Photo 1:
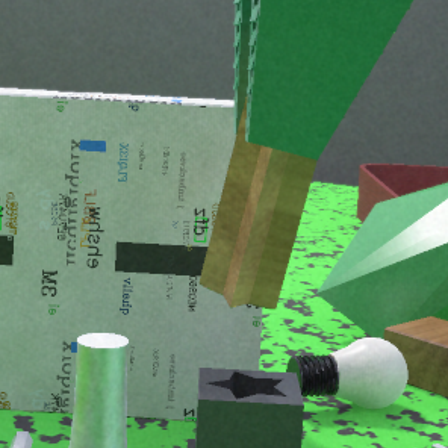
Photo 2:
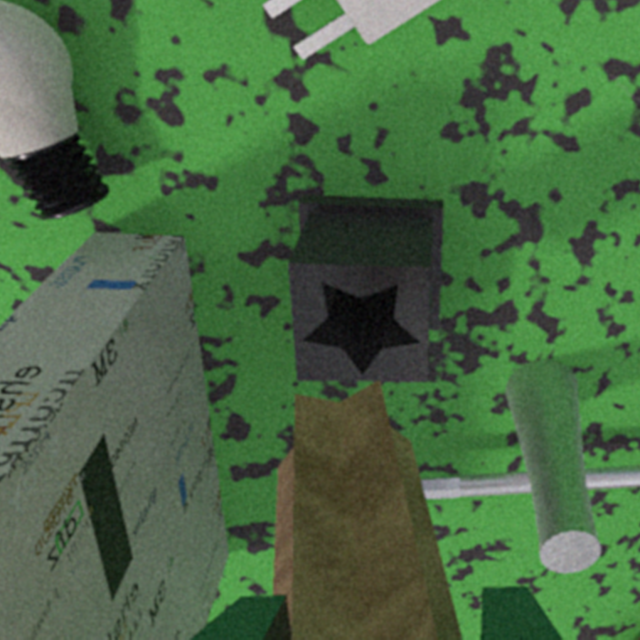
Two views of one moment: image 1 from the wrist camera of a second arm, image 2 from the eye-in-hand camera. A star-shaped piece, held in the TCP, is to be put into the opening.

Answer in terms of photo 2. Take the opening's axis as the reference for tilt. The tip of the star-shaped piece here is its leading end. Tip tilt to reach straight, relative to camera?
12° toward the camera.
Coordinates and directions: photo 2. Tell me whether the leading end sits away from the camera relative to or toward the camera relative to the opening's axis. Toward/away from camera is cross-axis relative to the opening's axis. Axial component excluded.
Away
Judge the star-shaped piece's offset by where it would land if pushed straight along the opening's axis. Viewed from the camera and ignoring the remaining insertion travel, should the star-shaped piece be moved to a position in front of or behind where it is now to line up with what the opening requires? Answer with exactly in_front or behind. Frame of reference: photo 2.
in_front
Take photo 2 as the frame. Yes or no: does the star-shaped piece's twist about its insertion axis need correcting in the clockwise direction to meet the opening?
Yes
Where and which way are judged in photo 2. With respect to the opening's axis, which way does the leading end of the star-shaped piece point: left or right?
Left
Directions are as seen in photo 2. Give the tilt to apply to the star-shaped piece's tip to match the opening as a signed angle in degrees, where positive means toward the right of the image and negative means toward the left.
+9°
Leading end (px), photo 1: [239, 294]
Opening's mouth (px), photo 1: [249, 385]
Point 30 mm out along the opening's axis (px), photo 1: [256, 265]
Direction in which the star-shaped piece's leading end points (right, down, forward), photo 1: [-0.22, 0.93, 0.29]
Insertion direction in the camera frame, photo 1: [-0.05, 0.99, 0.10]
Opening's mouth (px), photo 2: [361, 326]
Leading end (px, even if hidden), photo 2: [343, 432]
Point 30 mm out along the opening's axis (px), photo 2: [336, 449]
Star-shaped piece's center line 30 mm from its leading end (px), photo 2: [359, 580]
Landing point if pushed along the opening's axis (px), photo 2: [361, 343]
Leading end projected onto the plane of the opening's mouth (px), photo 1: [234, 384]
